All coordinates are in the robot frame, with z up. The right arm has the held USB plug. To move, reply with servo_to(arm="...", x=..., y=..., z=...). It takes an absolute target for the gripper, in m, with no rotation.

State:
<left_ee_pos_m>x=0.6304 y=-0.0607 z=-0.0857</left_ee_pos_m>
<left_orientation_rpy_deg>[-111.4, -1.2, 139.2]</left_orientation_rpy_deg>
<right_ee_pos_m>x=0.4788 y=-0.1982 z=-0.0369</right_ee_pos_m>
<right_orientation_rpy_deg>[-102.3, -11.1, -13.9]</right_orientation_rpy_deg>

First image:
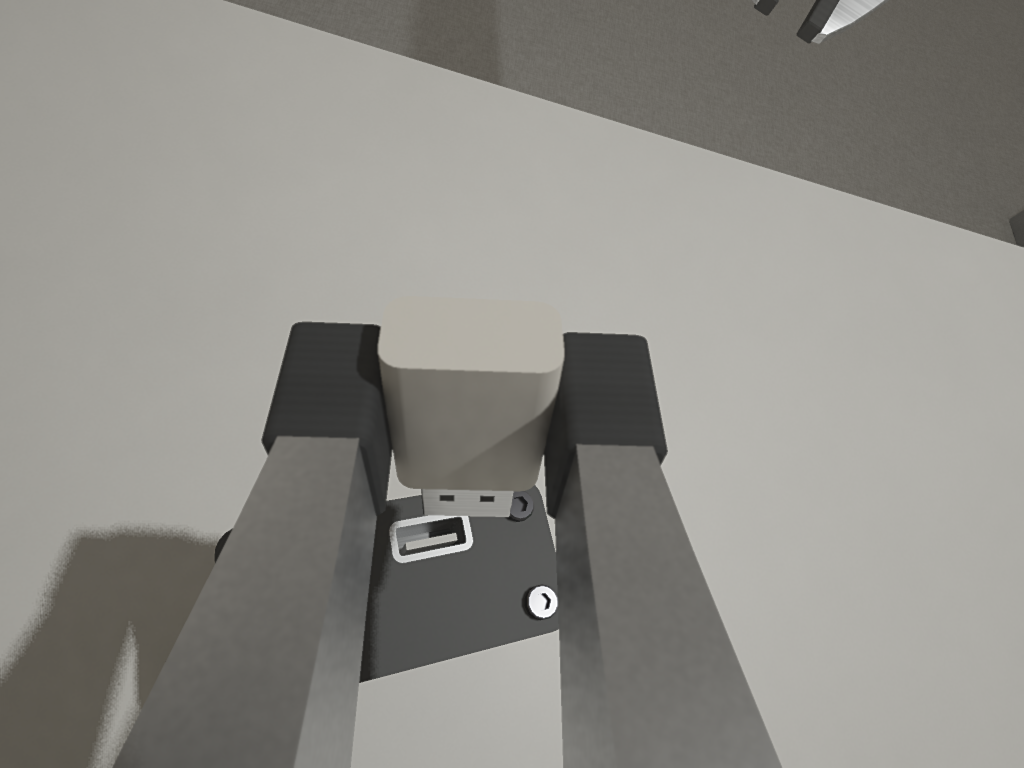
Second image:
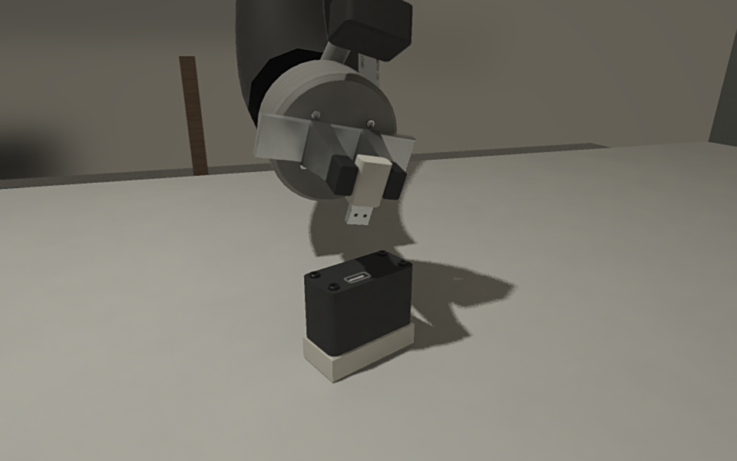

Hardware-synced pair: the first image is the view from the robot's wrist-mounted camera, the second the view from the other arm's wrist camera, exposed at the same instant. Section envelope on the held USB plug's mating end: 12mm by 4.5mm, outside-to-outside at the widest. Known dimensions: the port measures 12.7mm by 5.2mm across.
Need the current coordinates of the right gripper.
x=0.4788 y=-0.1982 z=-0.0369
